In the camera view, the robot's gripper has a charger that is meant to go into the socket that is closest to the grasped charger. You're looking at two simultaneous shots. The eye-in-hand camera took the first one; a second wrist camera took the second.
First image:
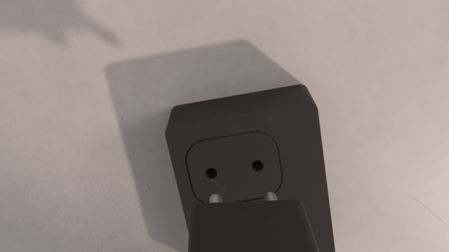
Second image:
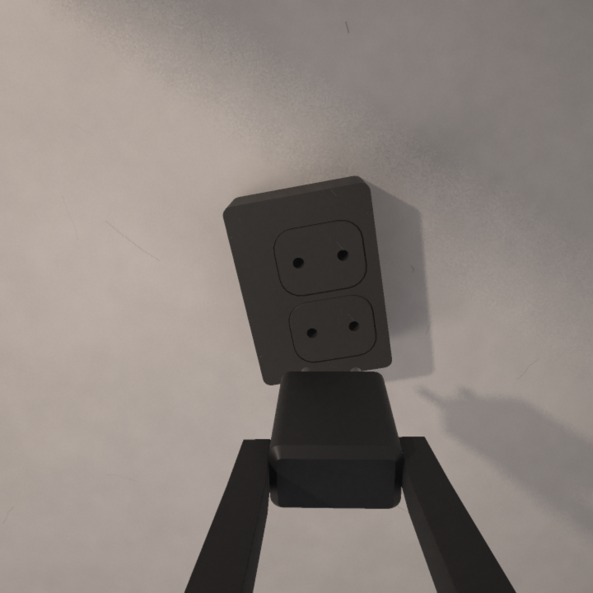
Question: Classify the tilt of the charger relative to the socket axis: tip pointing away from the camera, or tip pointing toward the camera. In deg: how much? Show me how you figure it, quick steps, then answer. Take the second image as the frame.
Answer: Tip at [331, 371]
50 mm back along its center line: [334, 455]
If it were straight, that would be at [340, 462]
The difference has a component of 6.6 px toward the camera
At about 2.82 px/mm, that's 6.6 / 2.82 = 2.3 mm
Its rear end leans asin(2.3 / 50) = 3° that way, so its tip points away from the camera
Answer: away, 3°

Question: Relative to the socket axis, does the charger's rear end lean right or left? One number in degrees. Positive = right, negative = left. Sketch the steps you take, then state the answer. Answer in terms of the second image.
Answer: Tip at [331, 371]
50 mm back along its center line: [334, 455]
If it were straight, that would be at [340, 462]
The difference has a component of 5.6 px left
At about 3.5 px/mm, that's 5.6 / 3.5 = 1.6 mm
Its rear end leans asin(1.6 / 50) = 2° that way, so its tip points right
Answer: -2

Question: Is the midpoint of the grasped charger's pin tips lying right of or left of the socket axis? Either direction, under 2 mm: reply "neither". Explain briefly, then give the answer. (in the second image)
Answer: Tip at [331, 371], socket at [333, 329]
Gap along the axis ≈ 30.1 mm
Pushed straight in, it lands at [327, 337]
Its miss has a component of 6.4 px left
Scale that way ≈ 2.23 px/mm
Offset = 6.4 / 2.23 = 2.9 mm
Answer: left

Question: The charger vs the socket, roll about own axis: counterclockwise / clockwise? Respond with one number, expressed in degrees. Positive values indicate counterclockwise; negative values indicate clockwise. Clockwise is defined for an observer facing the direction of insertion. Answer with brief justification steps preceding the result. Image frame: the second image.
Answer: Across its tip, its midline runs from [301, 371] to [361, 371]
Matched to the socket, that would run from [301, 376] to [360, 367]
So it's rolled about 9° clockwise
Answer: -9

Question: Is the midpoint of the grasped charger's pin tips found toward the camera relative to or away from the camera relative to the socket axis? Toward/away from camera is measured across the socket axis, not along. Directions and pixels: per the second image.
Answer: away

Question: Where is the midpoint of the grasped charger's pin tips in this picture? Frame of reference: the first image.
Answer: [243, 197]

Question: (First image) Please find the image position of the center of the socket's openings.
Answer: [234, 169]

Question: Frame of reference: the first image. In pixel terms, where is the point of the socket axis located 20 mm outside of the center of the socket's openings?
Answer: [235, 193]

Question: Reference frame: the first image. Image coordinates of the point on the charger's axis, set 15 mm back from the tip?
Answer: [246, 222]

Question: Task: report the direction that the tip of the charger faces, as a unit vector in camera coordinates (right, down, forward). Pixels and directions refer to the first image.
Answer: [-0.04, -0.40, 0.92]

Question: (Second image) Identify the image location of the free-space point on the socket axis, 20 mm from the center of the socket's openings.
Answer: [335, 351]

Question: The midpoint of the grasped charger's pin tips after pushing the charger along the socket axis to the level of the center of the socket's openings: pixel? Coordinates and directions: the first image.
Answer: [240, 161]

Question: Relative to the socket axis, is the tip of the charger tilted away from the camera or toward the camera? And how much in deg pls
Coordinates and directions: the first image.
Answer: toward, 3°
